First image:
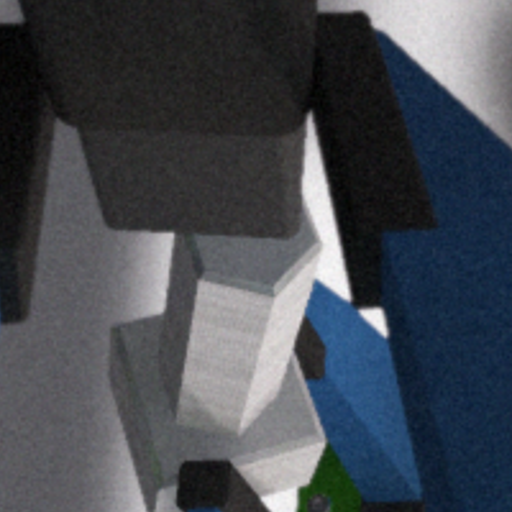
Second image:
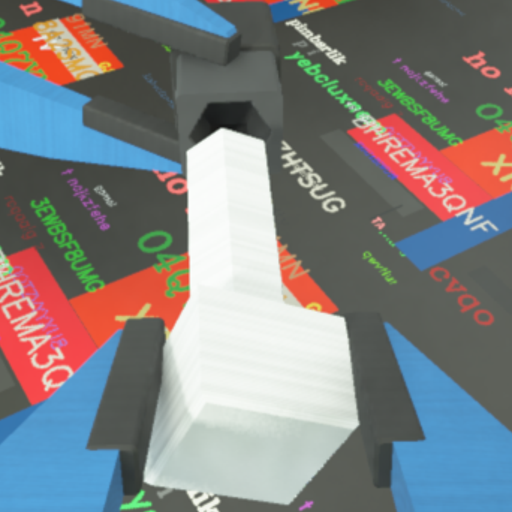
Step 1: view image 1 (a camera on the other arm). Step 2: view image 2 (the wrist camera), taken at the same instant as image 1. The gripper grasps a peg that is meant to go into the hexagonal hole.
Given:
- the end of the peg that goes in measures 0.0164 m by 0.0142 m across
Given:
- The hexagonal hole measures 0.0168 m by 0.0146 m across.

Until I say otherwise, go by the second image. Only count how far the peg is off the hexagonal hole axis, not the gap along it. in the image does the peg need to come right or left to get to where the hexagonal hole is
right
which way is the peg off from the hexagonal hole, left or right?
left
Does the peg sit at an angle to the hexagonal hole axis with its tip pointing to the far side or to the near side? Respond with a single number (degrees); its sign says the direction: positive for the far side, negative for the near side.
-9
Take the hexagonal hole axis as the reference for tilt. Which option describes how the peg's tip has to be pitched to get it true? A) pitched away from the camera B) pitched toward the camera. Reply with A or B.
A
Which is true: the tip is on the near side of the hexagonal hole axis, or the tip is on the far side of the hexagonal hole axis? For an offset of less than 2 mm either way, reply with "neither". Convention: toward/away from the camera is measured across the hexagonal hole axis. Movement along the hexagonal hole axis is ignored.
near side
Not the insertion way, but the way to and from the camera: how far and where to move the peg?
3.2 mm farther from the camera
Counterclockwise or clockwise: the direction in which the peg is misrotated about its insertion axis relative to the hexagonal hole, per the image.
clockwise
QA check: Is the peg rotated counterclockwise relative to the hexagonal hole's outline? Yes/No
No
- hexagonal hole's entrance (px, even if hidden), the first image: (210, 138)
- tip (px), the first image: (251, 226)
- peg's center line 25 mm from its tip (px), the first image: (230, 320)
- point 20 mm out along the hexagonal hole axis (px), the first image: (225, 233)
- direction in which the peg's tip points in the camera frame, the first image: [0.08, -0.59, -0.81]
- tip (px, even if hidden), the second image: (228, 160)
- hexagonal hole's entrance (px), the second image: (230, 135)
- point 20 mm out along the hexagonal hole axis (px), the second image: (235, 185)
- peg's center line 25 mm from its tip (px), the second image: (235, 254)
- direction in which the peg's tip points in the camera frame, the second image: [-0.08, -0.73, 0.68]
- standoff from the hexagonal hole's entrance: 16.0 mm
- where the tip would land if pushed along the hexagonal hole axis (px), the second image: (225, 121)
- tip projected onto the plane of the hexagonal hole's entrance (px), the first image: (241, 149)
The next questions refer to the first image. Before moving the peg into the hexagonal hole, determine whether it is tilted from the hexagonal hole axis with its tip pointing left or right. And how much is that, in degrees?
9° right
